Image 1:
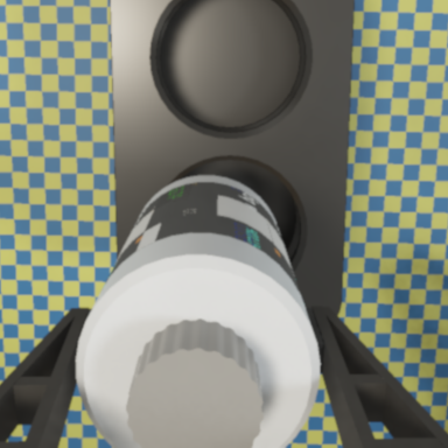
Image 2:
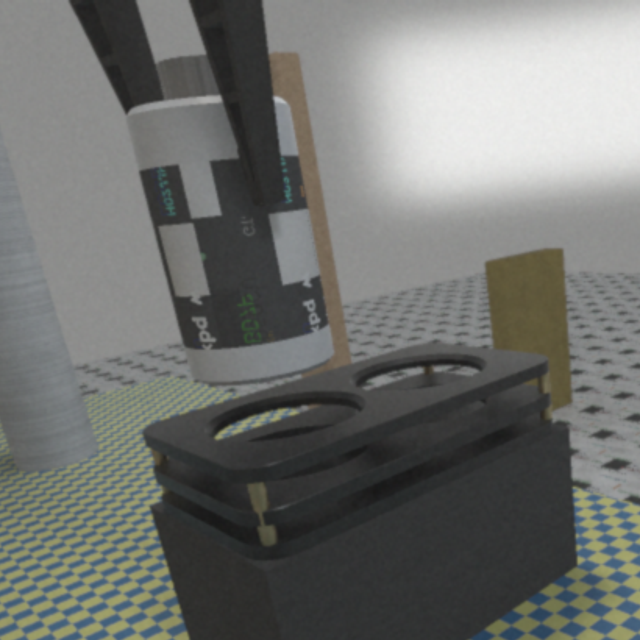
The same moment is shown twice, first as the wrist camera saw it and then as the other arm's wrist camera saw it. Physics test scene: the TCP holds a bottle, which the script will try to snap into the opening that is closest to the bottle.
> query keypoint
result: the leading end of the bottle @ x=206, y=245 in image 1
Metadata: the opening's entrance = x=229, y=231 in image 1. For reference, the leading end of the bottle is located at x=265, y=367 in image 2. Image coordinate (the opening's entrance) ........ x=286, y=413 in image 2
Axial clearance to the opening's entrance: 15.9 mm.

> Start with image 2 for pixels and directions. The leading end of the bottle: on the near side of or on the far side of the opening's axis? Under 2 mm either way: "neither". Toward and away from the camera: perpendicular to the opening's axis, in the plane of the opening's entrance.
far side

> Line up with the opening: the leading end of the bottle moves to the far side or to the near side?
near side
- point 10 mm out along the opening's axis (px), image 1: x=230, y=240
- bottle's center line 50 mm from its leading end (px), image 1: x=202, y=307
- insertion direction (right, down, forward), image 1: [0.02, -0.17, 0.98]
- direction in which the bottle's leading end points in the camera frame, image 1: [0.02, -0.17, 0.98]
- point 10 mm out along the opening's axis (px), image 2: x=280, y=386
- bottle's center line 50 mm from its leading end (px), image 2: x=232, y=218
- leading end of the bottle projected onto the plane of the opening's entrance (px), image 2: x=274, y=410
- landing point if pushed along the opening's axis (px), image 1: x=207, y=232
